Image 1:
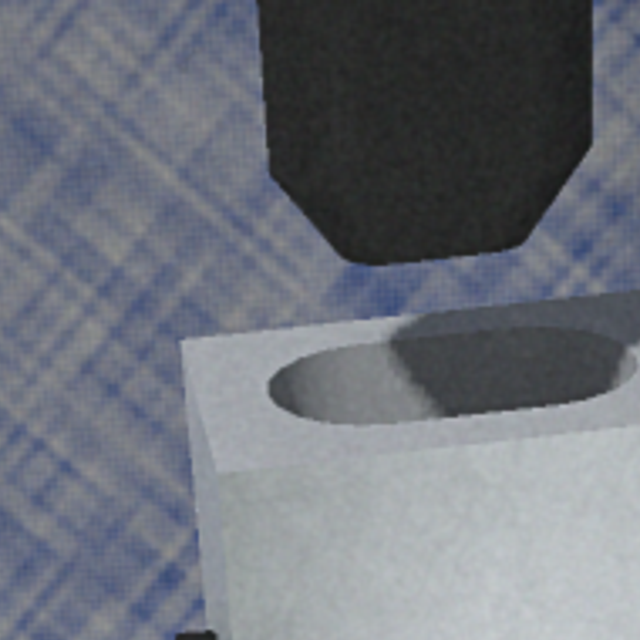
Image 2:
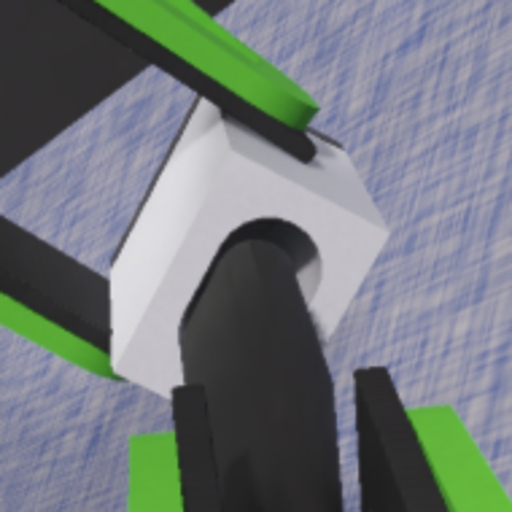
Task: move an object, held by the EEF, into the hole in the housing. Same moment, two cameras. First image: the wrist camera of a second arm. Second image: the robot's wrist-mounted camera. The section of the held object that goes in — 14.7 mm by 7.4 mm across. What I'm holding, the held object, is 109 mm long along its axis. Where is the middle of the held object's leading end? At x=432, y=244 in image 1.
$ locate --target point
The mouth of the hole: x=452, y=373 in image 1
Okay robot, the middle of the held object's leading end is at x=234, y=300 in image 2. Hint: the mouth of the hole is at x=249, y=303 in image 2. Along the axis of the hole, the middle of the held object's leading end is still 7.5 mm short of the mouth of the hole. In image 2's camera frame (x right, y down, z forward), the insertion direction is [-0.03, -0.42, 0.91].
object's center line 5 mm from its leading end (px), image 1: x=429, y=133
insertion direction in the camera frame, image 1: [0.06, 0.84, 0.54]
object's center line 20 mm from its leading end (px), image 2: x=249, y=369
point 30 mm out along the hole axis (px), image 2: x=275, y=407
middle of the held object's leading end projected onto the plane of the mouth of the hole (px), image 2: x=229, y=278
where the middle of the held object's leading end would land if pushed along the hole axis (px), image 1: x=437, y=399
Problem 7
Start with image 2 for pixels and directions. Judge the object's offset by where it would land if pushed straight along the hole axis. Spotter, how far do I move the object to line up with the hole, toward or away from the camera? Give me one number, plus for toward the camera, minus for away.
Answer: -3.0 mm
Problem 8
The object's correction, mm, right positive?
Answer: 1.4 mm
